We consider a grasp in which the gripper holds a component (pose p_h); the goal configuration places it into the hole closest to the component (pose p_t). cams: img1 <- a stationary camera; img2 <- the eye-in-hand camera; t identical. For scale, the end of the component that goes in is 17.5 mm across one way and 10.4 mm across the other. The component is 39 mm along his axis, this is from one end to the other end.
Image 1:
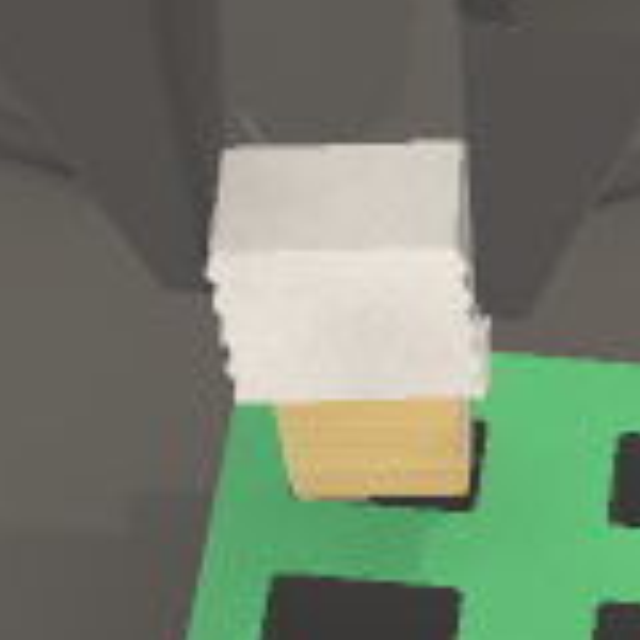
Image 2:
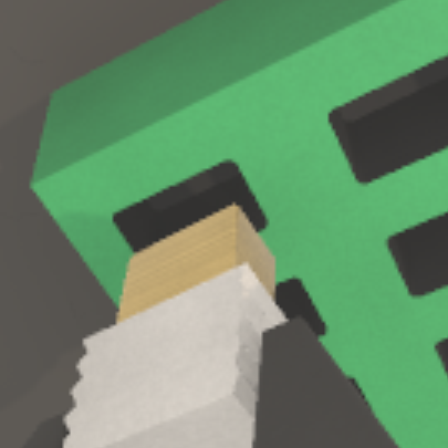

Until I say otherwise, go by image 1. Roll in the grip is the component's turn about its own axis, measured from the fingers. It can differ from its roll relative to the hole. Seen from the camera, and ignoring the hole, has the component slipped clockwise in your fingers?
No
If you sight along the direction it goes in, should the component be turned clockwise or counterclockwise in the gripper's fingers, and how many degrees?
Clockwise, 5 degrees
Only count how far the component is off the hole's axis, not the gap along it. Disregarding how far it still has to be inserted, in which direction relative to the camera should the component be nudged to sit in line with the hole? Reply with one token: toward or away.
away
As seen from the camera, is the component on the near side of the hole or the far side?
near
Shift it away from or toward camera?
Away
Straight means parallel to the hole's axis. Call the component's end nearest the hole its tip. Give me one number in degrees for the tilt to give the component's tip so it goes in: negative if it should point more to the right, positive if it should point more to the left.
+5°
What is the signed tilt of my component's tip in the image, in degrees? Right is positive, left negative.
5°
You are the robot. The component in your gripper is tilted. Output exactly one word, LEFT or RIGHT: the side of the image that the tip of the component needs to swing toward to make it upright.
LEFT
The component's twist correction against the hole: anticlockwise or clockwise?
The twist correction is clockwise.
